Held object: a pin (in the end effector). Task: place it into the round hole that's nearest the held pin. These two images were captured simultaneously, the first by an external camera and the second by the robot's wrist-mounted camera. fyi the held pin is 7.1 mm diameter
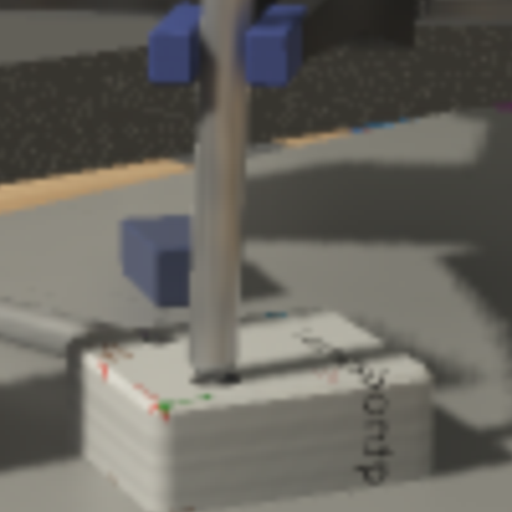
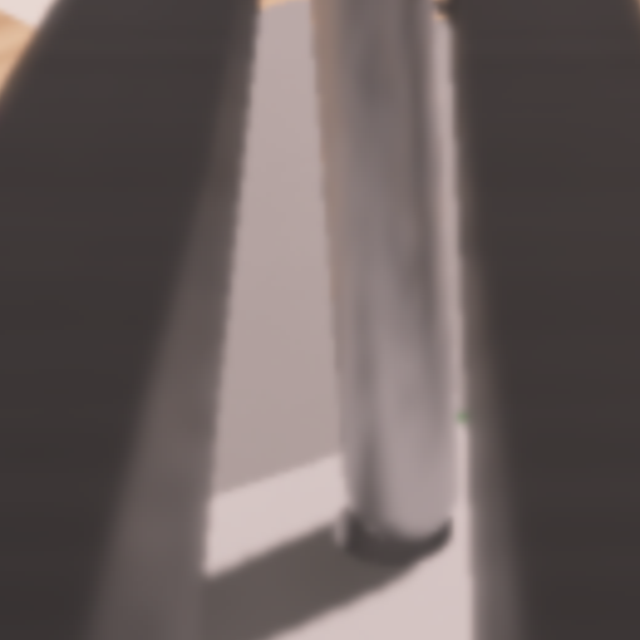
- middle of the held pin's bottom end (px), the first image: (211,377)
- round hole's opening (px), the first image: (216,379)
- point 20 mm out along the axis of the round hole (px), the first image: (214,242)
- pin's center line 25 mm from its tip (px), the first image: (218,205)
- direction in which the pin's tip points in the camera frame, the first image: [-0.07, 0.96, 0.28]
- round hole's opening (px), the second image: (393,527)
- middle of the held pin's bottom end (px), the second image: (405,529)
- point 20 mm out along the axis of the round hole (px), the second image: (393,231)
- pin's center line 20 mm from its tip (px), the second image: (386,233)
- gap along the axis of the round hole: 0.2 mm
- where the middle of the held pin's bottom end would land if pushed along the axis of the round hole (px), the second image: (405,532)
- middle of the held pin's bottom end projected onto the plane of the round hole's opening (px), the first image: (211,378)
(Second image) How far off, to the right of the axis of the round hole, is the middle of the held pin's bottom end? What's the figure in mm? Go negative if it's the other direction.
0.7
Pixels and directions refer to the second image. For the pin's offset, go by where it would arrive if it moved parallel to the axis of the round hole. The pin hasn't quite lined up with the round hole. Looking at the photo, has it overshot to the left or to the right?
It has overshot to the right.
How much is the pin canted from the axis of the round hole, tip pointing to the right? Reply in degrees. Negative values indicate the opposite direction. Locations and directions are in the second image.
3
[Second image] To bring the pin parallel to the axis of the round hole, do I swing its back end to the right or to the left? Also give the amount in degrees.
3 deg right
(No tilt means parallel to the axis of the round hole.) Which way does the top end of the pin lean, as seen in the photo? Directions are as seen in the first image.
Right
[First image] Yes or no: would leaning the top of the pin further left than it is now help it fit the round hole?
yes
